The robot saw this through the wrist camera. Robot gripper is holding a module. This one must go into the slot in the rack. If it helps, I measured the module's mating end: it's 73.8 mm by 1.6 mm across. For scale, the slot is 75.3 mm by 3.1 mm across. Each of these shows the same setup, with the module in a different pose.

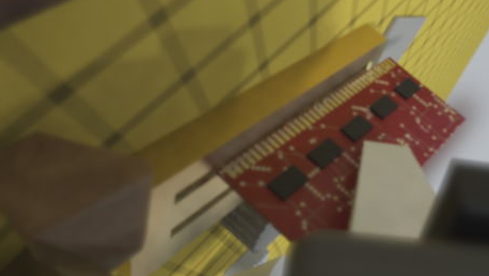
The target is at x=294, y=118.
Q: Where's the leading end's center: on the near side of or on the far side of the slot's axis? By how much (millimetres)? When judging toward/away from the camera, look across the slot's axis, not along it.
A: Far side, 6.3 mm
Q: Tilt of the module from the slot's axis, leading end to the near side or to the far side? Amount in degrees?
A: Far side, 0.5°
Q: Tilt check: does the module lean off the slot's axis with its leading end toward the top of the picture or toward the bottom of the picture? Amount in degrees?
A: Up, 1.1°
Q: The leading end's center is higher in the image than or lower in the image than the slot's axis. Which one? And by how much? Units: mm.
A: Higher, 7.3 mm
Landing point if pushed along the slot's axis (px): x=316, y=101
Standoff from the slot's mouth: 0.9 mm

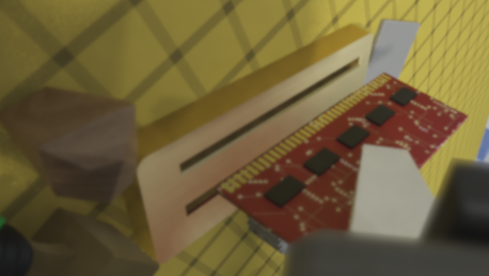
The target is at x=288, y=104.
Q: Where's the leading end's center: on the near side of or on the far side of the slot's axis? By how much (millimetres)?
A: 0.0 mm
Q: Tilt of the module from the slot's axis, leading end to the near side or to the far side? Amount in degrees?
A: 0.0°
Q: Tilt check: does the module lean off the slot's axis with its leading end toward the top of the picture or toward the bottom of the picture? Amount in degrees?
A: 0.0°
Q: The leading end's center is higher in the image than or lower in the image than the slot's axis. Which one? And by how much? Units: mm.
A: 0.0 mm
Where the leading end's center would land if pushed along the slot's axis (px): x=288, y=104
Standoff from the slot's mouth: 10.0 mm

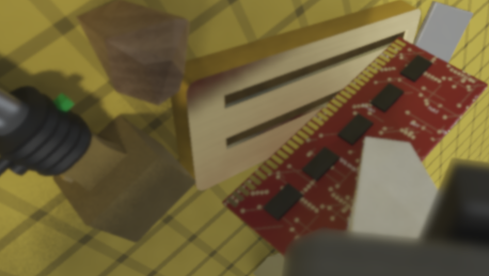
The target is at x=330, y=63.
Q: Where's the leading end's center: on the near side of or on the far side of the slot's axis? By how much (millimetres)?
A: Near side, 9.6 mm
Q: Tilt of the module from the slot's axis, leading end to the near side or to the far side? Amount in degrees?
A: Near side, 3.9°
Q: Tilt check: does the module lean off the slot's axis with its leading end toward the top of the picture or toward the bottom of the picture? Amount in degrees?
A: Down, 3.8°
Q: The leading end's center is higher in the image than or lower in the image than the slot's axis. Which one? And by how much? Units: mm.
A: Lower, 13.6 mm
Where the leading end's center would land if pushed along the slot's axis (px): x=289, y=87
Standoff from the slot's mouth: 13.8 mm

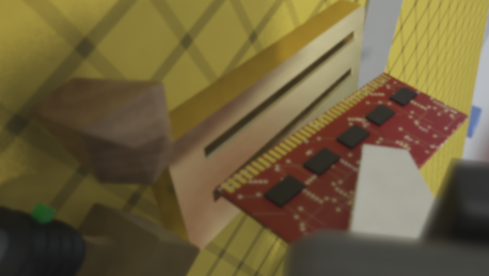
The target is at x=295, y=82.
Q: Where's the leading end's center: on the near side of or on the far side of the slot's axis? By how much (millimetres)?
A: Near side, 2.3 mm
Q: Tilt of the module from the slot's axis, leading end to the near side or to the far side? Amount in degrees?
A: Far side, 2.3°
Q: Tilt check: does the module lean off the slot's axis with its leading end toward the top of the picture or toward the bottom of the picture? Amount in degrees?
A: Up, 7.7°
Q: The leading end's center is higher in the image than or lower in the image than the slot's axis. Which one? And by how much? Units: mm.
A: Lower, 8.1 mm
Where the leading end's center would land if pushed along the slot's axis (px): x=281, y=107
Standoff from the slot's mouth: 11.4 mm

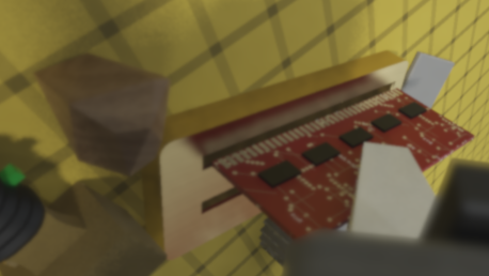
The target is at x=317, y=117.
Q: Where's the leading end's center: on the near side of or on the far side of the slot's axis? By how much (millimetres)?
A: Far side, 0.3 mm
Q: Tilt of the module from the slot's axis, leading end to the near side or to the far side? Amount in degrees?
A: Far side, 0.5°
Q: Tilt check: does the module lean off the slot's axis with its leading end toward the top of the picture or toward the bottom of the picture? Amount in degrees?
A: Up, 0.1°
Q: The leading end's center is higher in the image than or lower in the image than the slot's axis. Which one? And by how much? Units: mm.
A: Higher, 0.2 mm
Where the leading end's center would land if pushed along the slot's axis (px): x=318, y=117
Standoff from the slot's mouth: 1.4 mm

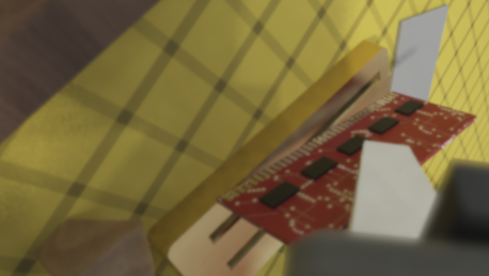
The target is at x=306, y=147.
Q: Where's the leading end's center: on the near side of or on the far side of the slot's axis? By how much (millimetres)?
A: Far side, 0.6 mm
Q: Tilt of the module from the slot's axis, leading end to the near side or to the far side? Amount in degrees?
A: Far side, 7.9°
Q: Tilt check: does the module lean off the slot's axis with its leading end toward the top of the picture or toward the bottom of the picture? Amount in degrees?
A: Down, 4.0°
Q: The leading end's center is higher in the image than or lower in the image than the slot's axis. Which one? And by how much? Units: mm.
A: Higher, 4.2 mm
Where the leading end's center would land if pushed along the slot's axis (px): x=314, y=134
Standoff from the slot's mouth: 2.0 mm

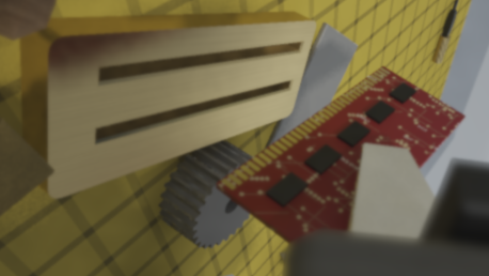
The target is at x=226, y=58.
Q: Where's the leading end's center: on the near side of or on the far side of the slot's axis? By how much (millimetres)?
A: Far side, 7.7 mm
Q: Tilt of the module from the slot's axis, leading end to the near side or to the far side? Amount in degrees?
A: Near side, 2.0°
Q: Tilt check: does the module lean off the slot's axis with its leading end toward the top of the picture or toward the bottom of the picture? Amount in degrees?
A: Up, 4.1°
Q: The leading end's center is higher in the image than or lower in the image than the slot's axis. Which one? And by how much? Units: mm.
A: Lower, 1.8 mm
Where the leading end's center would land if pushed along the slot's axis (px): x=237, y=71
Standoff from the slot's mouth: 28.7 mm

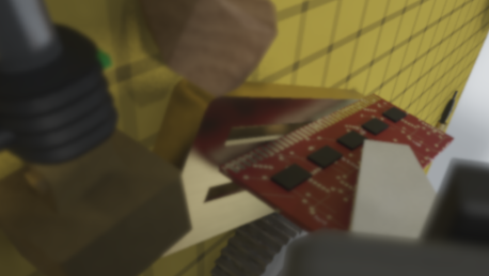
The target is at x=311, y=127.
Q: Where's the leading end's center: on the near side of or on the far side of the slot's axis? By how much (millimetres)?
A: Near side, 2.6 mm
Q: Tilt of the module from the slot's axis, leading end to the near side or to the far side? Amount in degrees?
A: Far side, 0.7°
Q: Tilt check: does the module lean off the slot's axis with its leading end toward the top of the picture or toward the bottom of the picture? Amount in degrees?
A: Up, 1.0°
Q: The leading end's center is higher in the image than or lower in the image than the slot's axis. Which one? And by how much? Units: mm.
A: Higher, 1.3 mm
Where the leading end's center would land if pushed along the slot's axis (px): x=310, y=122
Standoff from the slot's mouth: 0.9 mm
